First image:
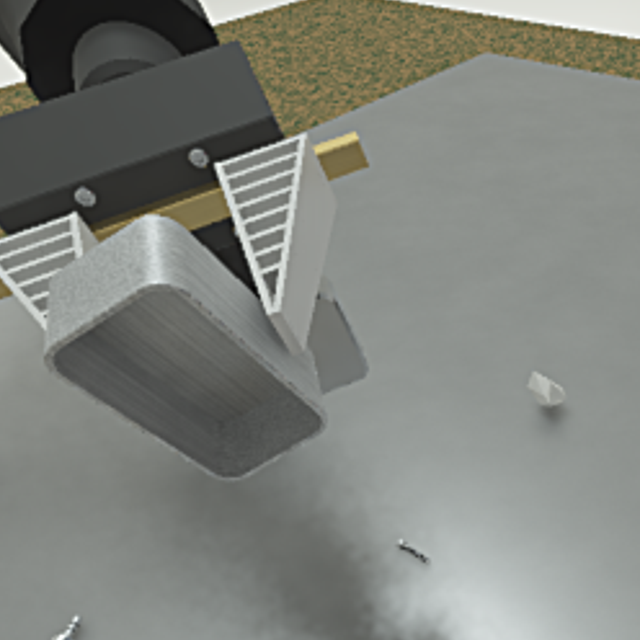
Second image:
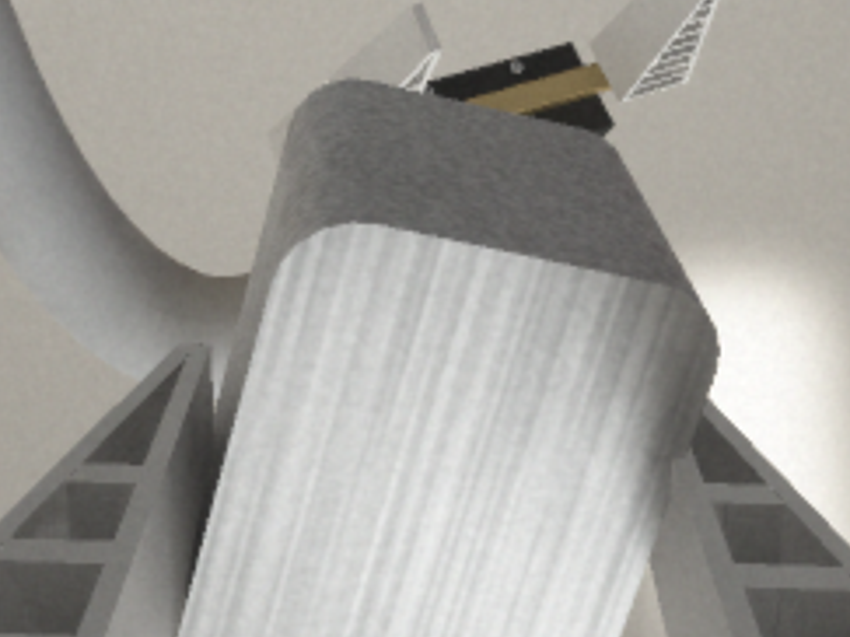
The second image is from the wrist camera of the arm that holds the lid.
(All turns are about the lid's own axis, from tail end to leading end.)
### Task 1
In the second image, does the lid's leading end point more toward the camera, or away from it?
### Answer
away
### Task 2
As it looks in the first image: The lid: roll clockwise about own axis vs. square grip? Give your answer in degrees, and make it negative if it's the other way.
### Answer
-15
